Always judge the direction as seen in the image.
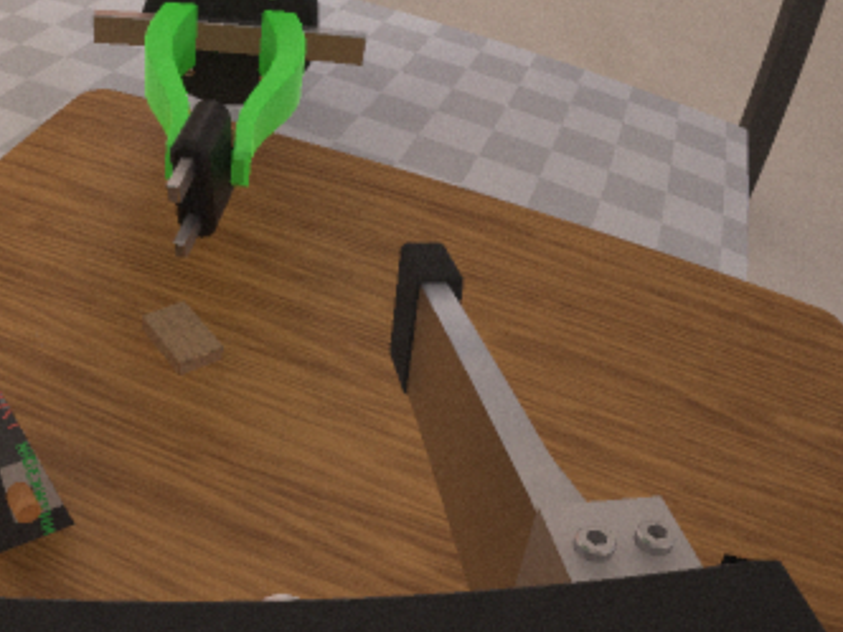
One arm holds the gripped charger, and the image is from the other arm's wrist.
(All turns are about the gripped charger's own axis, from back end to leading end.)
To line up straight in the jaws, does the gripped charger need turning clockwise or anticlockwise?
Clockwise

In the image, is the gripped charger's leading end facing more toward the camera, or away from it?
Toward

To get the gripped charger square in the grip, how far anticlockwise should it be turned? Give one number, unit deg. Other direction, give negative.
-7
